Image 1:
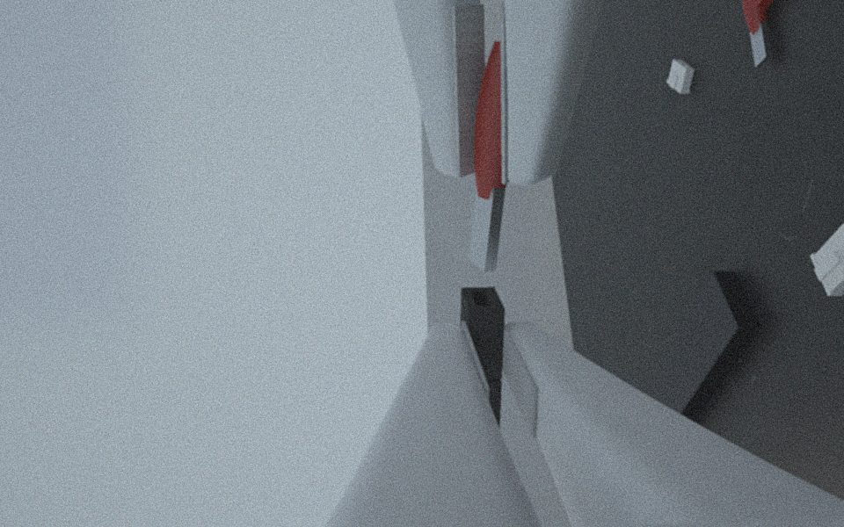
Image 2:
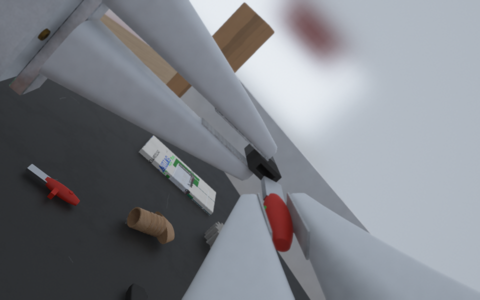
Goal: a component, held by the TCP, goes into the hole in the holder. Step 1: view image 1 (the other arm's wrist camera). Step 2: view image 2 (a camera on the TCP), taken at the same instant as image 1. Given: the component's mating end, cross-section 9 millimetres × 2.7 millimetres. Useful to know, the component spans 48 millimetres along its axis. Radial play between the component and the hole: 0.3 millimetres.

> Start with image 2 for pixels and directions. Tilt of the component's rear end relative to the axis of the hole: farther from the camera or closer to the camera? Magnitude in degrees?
2.1° farther
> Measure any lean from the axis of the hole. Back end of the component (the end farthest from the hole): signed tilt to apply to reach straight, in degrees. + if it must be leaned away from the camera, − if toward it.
-2.1°
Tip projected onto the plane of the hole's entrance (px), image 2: [269, 177]
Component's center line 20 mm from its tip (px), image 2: [274, 204]
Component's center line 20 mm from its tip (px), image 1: [491, 177]
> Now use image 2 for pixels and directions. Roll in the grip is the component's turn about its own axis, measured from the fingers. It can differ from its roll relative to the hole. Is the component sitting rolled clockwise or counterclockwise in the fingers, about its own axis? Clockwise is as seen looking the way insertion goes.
Clockwise
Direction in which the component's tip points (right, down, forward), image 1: [-0.08, 0.95, 0.29]
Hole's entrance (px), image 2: [265, 173]
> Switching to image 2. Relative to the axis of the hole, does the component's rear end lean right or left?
Left
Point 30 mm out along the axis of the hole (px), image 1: [486, 164]
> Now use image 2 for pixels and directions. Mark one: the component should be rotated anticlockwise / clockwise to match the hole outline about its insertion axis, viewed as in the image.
clockwise
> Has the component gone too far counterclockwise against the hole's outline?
Yes
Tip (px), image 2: [270, 182]
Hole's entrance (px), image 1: [482, 297]
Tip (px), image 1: [481, 265]
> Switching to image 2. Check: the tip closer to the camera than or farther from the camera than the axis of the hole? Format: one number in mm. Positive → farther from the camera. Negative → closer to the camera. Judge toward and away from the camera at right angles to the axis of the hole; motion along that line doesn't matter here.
2.5
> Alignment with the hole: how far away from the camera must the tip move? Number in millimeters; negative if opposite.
-2.5
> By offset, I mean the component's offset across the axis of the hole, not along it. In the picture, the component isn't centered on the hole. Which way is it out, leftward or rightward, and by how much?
Rightward, 1.0 mm
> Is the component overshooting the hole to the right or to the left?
right
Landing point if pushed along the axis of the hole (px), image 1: [481, 293]
